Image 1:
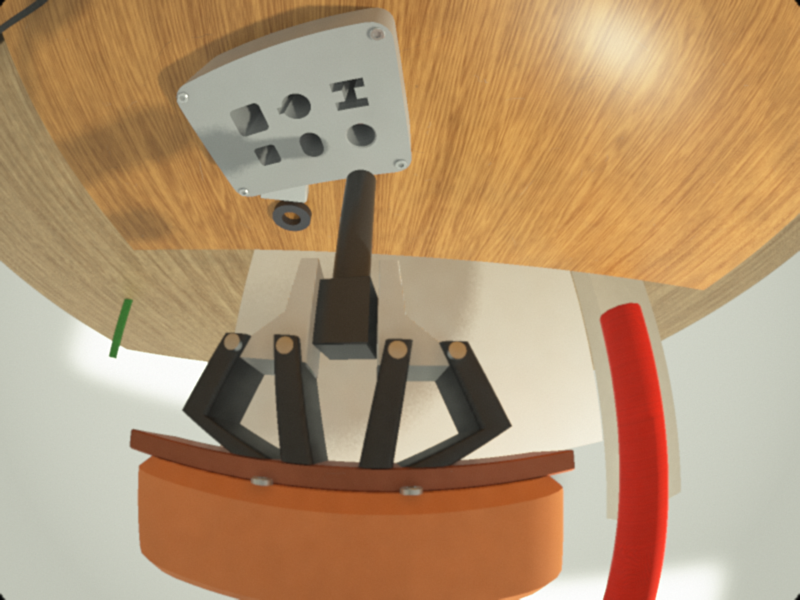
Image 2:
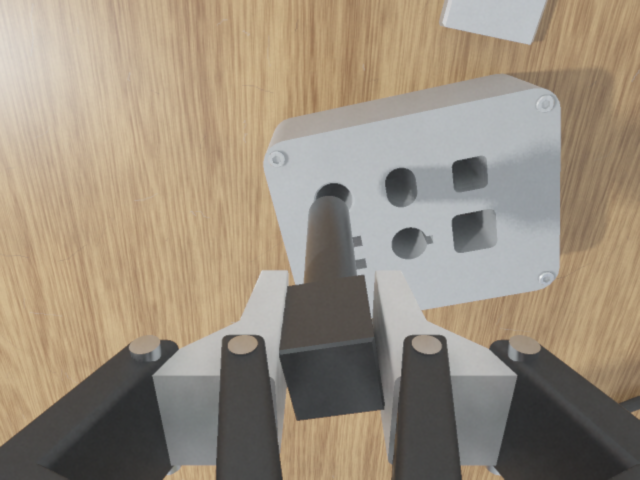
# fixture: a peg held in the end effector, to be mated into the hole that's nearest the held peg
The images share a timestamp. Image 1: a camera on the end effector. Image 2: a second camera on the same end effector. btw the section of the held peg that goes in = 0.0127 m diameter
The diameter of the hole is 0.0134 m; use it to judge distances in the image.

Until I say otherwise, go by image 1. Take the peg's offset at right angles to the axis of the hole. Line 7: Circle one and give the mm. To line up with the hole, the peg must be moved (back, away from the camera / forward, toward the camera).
Forward, toward the camera, 5.3 mm
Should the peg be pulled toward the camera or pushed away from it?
pulled
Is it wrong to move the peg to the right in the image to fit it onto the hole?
Yes
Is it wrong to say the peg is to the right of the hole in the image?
No
